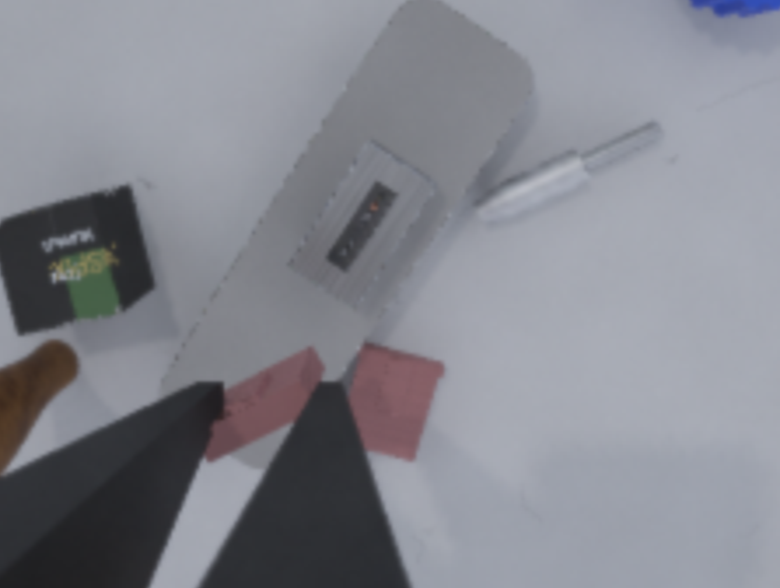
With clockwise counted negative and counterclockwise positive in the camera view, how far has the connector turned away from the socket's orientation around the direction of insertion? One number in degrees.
-29°
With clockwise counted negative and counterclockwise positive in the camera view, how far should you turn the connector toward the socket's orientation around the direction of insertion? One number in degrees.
+29°
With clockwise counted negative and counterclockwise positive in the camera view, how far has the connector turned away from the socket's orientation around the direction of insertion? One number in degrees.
-29°
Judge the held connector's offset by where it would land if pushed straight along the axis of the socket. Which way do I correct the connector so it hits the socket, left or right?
right
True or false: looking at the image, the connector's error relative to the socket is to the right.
False
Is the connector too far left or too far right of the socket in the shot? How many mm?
Left, 13 mm
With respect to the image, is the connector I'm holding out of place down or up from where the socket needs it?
down
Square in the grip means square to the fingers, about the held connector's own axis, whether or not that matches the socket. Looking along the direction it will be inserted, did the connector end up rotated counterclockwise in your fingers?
Yes
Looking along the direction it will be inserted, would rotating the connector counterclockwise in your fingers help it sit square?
No
